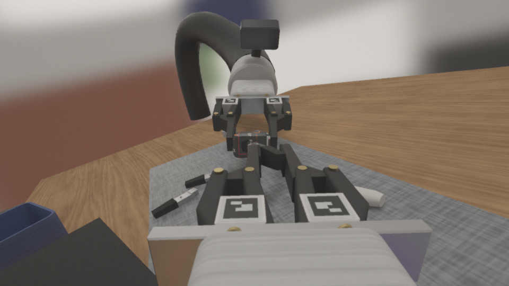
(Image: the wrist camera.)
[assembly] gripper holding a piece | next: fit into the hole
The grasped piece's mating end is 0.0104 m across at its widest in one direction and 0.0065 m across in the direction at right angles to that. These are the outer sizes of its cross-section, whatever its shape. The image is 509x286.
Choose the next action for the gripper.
Tilt the piece's rear end 22° left, pivoting on its tip. Move the piece 5.2 mm left and 1.1 mm down in the image. Then guide it straight in.
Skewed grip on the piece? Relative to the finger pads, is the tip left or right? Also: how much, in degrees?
left, 21°
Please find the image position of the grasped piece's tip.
(251, 149)
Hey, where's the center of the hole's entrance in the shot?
(245, 146)
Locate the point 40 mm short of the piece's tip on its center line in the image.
(274, 158)
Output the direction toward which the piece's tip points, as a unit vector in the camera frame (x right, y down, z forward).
[-0.37, -0.13, 0.92]
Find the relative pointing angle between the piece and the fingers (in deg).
24°
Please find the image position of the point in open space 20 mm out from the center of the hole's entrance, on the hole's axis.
(244, 150)
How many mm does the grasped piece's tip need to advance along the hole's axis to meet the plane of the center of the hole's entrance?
Can't tell exactly from nearly end-on: about 5 to 26 mm. A look from the side would settle it.
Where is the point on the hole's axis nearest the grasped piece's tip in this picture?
(244, 150)
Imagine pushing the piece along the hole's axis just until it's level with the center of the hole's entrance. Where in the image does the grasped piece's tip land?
(251, 145)
